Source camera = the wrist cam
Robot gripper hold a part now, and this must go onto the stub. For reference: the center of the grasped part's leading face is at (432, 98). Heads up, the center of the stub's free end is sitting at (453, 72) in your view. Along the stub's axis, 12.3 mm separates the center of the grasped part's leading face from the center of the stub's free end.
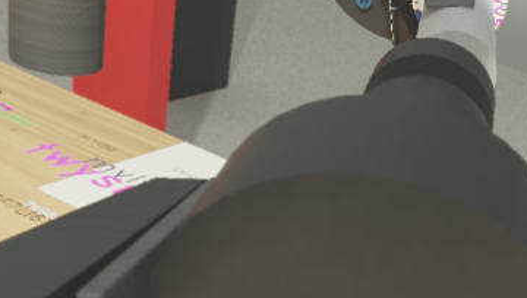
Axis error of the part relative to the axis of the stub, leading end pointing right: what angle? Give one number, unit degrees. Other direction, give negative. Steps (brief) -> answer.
Leading end at (432, 98)
50 mm back along its center line: (389, 257)
If it were straight, that would be at (411, 262)
The difference has a component of 21.8 px left
At about 8.09 px/mm, that's 21.8 / 8.09 = 2.7 mm
Its back end leans asin(2.7 / 50) = 3° that way, so its leading end points right
Answer: 3
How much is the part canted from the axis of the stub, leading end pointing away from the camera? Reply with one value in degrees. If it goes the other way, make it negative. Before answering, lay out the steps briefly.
If it were straight, the part would be seen about 24° from end-on
It's seen about 24° from end-on
Its back end leans 24 - 24 = 0°
Answer: 0
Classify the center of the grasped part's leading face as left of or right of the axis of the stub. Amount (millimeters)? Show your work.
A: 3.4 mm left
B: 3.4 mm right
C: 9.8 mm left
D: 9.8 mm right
Leading end at (432, 98), stub at (453, 72)
Gap along the axis ≈ 12.3 mm
Pushed straight on, it lands at (435, 72)
Its miss has a component of 17.8 px left
Scale that way ≈ 5.2 px/mm
Offset = 17.8 / 5.2 = 3.4 mm
Answer: A
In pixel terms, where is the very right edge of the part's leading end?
(494, 107)
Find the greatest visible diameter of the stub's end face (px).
86
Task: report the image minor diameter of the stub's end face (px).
80
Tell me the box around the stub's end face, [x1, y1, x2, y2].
[410, 30, 496, 111]
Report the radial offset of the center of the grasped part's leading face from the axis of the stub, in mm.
3.5
